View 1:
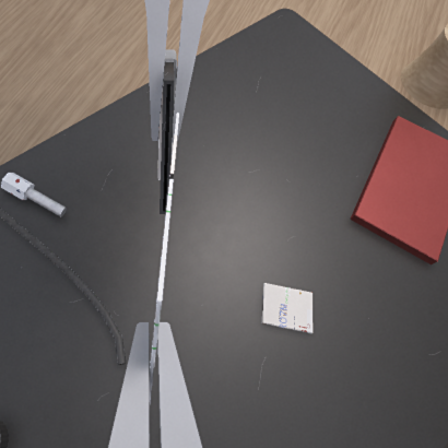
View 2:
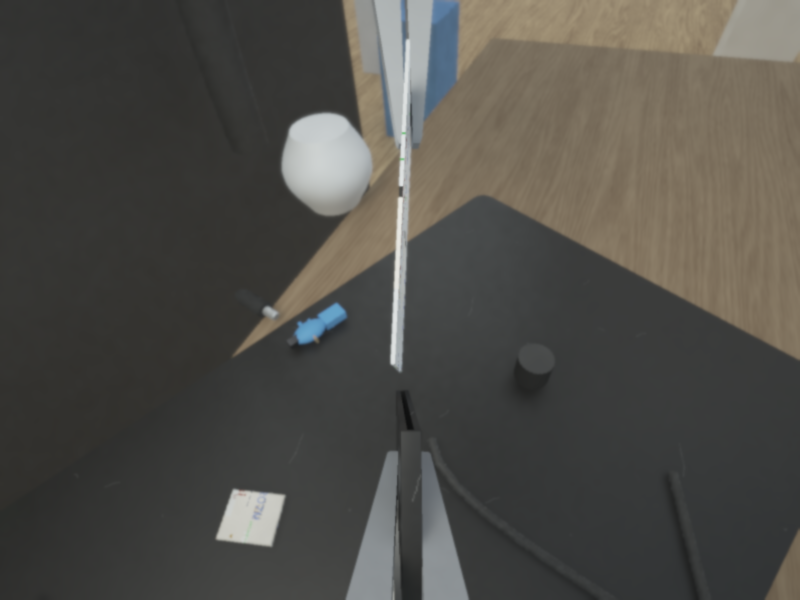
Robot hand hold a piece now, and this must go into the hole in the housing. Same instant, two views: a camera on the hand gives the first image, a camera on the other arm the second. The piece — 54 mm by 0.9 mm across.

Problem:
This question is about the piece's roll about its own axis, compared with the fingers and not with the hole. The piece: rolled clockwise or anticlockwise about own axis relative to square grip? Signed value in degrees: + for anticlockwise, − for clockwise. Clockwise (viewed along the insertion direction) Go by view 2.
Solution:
-5
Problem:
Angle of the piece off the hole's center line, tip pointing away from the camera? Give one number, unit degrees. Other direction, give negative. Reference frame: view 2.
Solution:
-8
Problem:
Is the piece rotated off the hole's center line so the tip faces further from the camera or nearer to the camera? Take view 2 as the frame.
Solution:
Nearer
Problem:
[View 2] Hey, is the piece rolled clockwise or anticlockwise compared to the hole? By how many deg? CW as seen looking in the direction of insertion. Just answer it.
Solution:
3° clockwise
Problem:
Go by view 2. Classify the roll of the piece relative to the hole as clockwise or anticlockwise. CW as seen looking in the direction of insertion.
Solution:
Clockwise
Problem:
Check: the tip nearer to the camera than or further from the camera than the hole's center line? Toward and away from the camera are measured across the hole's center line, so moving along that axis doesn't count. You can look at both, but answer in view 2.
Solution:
Further
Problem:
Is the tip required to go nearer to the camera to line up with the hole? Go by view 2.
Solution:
Yes
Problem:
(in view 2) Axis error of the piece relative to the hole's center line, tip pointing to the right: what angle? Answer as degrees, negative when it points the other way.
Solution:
-3
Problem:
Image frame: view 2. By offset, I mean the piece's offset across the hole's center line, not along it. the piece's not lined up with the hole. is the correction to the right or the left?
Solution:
to the right
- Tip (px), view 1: (171, 176)
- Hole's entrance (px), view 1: (166, 151)
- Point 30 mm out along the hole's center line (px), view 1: (166, 184)
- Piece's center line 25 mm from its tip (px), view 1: (167, 216)
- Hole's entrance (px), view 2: (405, 405)
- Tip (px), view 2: (397, 369)
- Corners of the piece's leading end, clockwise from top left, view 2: (391, 364), (395, 364), (401, 372), (398, 372)
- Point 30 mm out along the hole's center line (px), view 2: (404, 295)
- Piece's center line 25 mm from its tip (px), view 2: (401, 285)
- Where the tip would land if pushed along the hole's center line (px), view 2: (397, 401)
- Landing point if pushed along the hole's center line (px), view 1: (171, 166)
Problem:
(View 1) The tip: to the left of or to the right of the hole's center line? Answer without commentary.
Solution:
Right
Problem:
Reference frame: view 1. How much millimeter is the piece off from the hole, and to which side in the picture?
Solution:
1.8 mm to the right
